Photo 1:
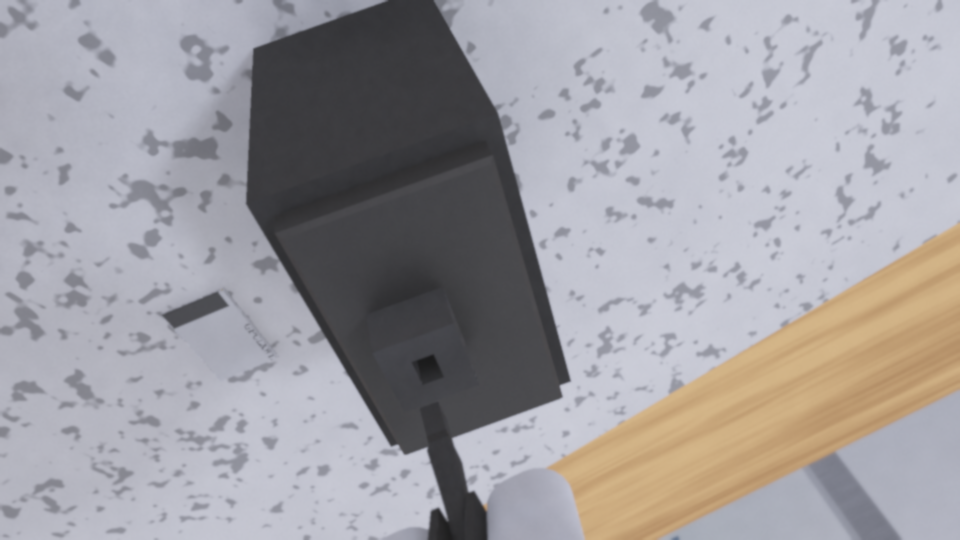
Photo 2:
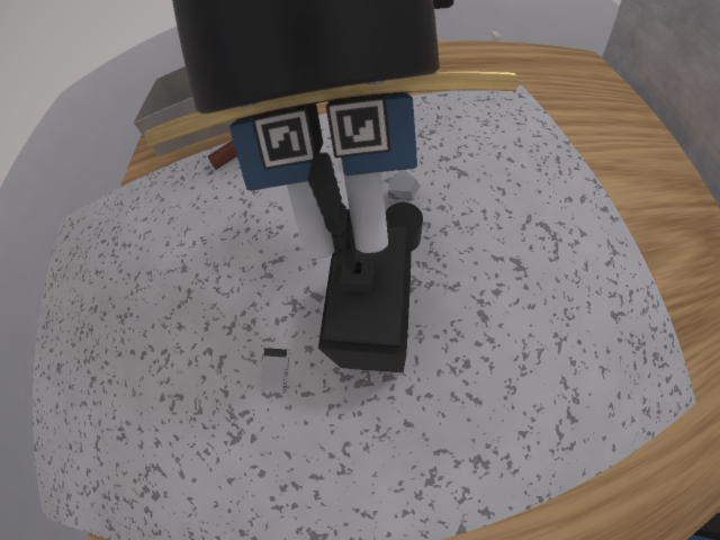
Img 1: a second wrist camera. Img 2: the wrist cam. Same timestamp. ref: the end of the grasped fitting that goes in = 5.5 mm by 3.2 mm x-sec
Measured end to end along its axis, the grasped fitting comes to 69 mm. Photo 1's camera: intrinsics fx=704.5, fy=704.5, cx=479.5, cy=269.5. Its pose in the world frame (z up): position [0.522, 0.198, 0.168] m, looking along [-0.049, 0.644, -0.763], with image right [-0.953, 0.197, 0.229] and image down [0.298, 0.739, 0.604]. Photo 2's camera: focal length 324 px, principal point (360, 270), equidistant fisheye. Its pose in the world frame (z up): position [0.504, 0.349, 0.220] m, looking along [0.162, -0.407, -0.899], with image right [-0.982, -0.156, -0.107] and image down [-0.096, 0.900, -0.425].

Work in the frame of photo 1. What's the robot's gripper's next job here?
Tilt the grasped fitting's rear end 4° toward the viewer, pivoting on its tip. Shift the grasped fitting 1 mm to the right and 2 mm toward the viewer. Then push it straight in.
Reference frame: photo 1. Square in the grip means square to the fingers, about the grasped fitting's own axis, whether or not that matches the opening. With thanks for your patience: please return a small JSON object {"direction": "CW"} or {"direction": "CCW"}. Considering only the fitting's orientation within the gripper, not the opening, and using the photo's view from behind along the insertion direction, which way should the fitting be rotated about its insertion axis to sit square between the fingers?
{"direction": "CCW"}
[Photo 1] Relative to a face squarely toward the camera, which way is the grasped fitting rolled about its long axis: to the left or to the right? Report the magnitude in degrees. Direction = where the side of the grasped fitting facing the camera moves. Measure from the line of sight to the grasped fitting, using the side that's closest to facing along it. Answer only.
left, 7°
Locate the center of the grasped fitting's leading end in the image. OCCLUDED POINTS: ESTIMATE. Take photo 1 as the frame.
(433, 413)
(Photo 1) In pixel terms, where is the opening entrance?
(428, 369)
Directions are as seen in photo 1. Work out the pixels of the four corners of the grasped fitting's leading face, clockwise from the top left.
(419, 407), (438, 400), (446, 418), (428, 425)
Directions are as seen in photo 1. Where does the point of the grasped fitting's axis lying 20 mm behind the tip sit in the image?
(462, 523)
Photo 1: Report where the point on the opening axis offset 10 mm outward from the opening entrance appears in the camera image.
(438, 414)
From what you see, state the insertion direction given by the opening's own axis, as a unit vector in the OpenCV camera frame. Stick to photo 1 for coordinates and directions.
[-0.23, -0.60, 0.76]
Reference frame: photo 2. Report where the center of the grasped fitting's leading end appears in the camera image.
(352, 264)
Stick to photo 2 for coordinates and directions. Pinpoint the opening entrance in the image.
(357, 267)
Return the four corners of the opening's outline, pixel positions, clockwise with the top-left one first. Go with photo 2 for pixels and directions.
(353, 261), (361, 261), (360, 274), (352, 273)
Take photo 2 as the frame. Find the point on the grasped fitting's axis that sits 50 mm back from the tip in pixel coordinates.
(331, 205)
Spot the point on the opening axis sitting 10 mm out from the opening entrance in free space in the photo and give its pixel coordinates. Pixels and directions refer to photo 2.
(354, 257)
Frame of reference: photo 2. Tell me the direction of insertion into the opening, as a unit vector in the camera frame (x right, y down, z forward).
[0.11, 0.43, 0.90]
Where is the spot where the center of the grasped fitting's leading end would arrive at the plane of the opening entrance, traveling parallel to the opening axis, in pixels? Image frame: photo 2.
(354, 271)
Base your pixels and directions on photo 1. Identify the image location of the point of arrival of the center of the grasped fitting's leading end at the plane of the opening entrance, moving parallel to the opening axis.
(425, 380)
